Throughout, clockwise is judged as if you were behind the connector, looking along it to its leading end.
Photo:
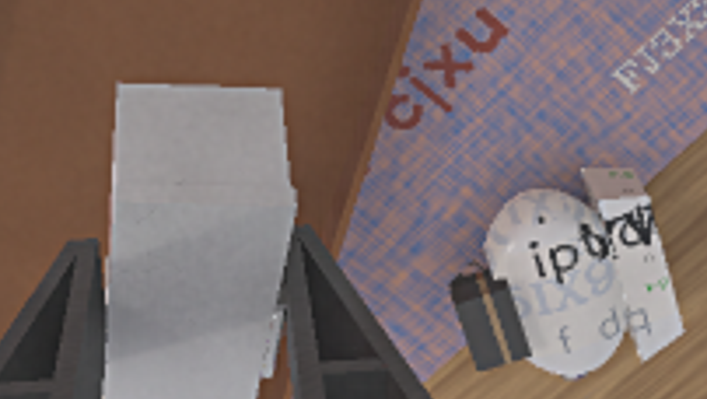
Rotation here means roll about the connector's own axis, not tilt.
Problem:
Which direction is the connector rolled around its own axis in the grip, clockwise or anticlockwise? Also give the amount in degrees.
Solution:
Clockwise, 8°
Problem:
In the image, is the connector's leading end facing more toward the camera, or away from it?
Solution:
Away
